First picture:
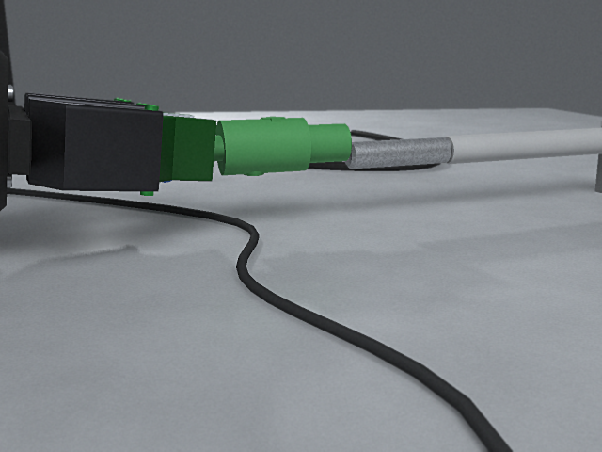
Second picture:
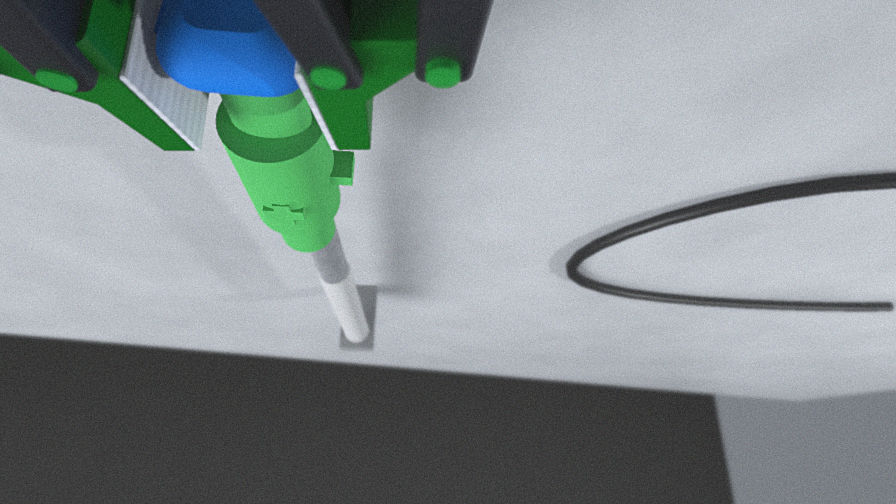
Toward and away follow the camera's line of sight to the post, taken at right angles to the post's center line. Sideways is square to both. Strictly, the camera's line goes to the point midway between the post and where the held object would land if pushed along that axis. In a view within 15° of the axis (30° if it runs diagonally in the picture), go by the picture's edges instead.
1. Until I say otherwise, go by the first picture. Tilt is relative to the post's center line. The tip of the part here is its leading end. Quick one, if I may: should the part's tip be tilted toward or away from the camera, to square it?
Away

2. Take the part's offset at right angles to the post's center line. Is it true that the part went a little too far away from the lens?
No

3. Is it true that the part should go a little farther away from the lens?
Yes

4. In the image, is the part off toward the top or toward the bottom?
Top

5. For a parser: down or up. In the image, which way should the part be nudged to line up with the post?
down

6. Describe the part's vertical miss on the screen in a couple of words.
Too far up
